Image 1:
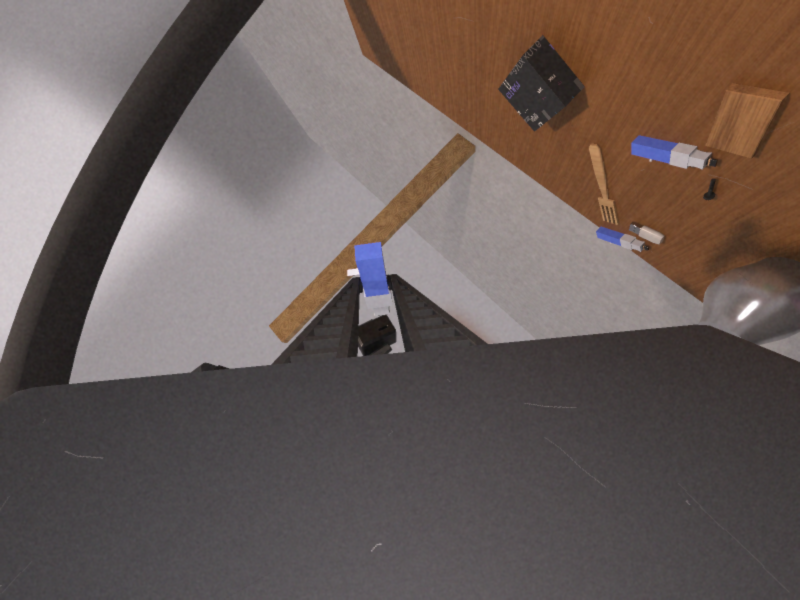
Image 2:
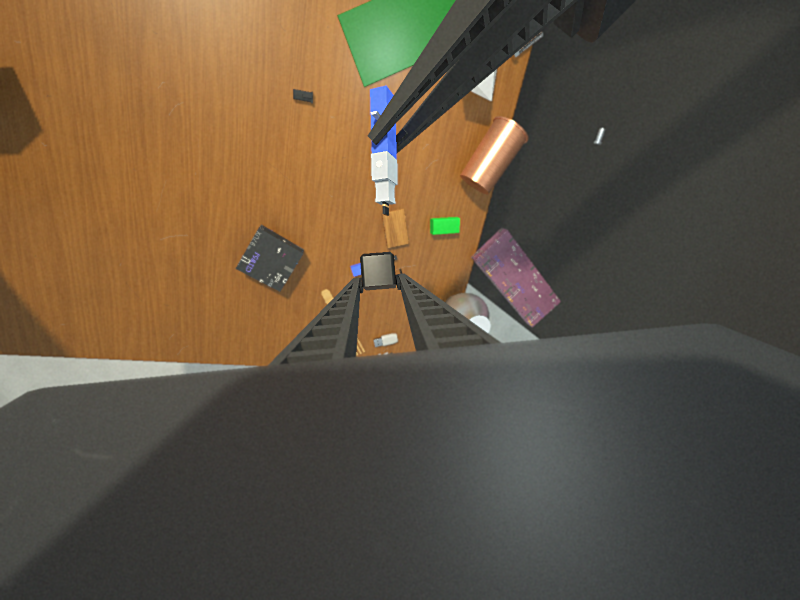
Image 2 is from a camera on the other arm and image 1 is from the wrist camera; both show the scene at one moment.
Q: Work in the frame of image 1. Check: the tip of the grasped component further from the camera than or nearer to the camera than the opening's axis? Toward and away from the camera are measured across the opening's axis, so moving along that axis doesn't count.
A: nearer

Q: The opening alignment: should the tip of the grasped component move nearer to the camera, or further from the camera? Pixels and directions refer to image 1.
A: further

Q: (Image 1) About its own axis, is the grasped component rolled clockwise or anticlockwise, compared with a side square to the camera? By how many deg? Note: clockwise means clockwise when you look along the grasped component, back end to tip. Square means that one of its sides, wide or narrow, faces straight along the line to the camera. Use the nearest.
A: Hard to tell from this view: probably between 19° clockwise and 11° anticlockwise. I'd look again from closer, or from another side.

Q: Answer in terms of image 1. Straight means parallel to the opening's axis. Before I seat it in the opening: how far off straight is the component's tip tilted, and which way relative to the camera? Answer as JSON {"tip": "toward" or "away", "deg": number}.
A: {"tip": "away", "deg": 5}

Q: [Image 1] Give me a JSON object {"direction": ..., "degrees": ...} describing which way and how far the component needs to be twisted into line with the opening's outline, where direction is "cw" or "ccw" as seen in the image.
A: {"direction": "ccw", "degrees": 22}

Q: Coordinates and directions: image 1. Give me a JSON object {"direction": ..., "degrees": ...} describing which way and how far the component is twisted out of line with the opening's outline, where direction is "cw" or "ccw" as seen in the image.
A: {"direction": "cw", "degrees": 22}
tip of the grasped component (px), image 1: (382, 314)
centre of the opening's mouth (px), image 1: (383, 327)
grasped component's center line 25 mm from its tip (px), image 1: (377, 293)
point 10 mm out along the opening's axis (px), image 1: (382, 320)
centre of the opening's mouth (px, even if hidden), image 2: (382, 258)
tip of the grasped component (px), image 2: (385, 214)
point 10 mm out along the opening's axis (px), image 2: (380, 239)
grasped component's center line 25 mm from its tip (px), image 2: (384, 166)
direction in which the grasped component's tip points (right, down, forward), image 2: [0.02, 1.00, 0.07]
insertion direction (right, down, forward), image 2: [0.08, 1.00, -0.02]
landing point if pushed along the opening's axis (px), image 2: (389, 257)
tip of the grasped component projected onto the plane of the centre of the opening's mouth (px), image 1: (384, 332)

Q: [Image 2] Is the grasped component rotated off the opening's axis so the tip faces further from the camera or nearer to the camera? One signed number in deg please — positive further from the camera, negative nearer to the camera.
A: 6

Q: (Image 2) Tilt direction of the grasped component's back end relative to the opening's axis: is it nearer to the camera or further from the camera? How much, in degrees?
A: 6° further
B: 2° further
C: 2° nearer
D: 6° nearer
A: D

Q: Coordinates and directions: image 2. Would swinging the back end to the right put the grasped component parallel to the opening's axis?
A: no
